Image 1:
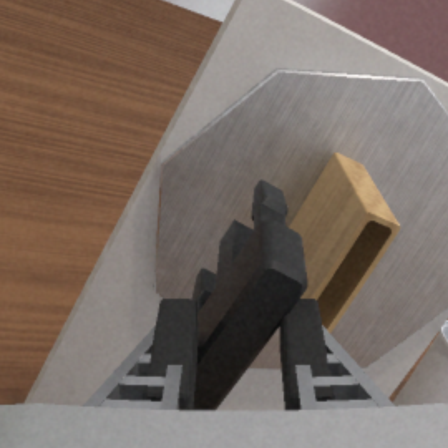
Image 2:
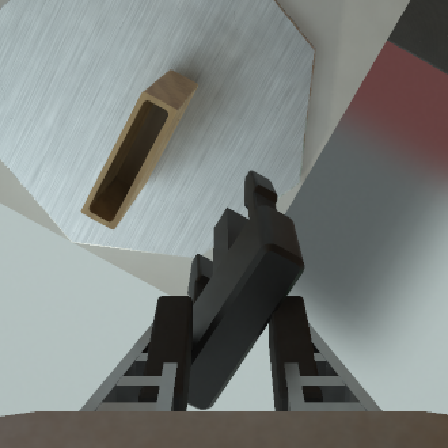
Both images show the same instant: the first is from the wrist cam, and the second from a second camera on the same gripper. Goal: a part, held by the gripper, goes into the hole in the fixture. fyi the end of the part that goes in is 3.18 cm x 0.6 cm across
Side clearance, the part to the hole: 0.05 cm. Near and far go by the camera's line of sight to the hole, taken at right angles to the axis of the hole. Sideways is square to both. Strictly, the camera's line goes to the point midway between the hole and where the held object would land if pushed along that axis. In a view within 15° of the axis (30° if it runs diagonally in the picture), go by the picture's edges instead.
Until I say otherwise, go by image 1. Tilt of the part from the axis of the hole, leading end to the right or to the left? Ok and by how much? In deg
5° right
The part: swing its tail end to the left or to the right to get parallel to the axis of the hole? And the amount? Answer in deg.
5° right
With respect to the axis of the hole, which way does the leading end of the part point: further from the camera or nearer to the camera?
Further
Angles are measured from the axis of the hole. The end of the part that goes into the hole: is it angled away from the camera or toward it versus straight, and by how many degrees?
Away from the camera, 5°
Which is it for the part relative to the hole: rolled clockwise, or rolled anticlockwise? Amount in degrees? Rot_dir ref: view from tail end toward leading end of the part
3° clockwise
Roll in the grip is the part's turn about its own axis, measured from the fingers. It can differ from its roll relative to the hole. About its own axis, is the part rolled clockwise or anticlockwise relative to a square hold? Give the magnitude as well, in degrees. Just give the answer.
31° clockwise
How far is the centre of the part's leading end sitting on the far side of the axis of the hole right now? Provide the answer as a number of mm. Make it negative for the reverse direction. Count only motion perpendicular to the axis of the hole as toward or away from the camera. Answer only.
-20.9
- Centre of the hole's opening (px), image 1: (345, 279)
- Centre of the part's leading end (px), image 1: (238, 235)
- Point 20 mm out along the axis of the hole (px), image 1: (365, 327)
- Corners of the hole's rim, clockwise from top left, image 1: (369, 218), (394, 229), (323, 335), (299, 326)
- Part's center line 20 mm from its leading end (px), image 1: (236, 278)
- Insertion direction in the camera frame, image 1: [-0.09, -0.28, 0.96]
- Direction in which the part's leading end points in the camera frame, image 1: [0.02, -0.22, 0.98]
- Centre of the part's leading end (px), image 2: (230, 222)
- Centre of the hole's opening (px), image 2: (128, 162)
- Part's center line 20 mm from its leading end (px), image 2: (232, 262)
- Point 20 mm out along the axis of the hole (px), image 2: (105, 188)
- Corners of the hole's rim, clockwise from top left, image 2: (145, 98), (170, 112), (111, 223), (87, 210)
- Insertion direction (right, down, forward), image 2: [0.09, -0.17, 0.98]
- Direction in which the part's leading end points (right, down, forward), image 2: [-0.02, -0.23, 0.97]
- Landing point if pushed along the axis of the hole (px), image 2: (231, 220)
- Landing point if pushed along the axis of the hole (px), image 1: (238, 233)
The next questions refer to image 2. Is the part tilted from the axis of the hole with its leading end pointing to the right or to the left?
Left
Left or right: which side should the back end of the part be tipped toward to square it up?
Left
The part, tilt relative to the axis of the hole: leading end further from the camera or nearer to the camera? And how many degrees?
0°
